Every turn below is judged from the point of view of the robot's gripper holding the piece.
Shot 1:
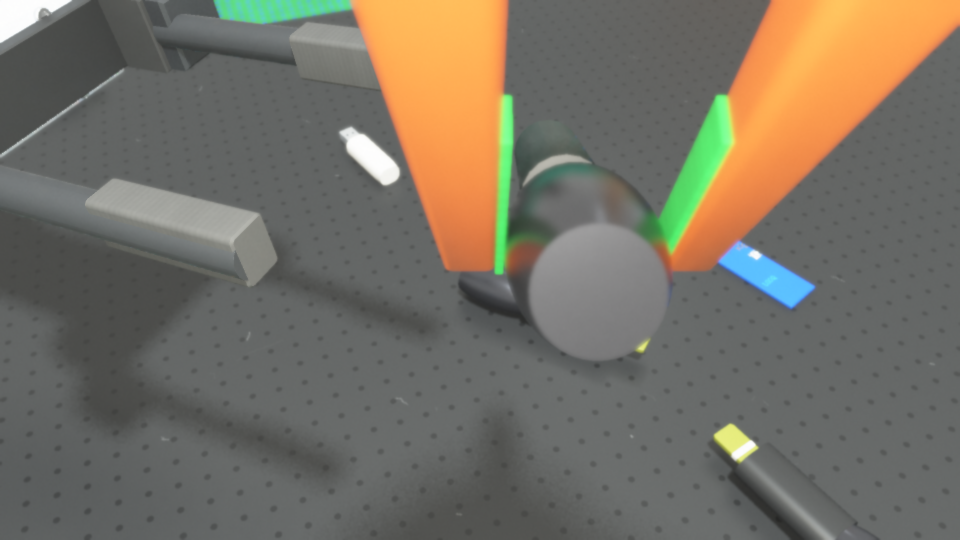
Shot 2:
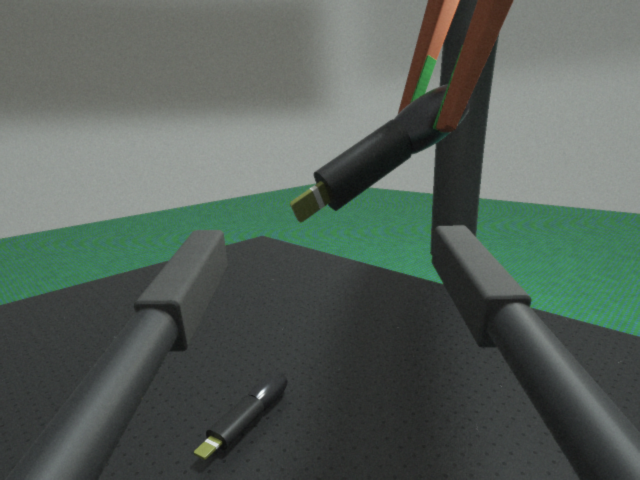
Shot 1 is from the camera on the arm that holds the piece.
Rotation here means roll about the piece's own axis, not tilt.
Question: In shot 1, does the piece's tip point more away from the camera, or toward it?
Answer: Away

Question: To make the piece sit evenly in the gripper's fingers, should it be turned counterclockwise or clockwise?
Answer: Clockwise

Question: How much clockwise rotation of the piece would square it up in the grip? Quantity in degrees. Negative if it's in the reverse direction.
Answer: 17.8
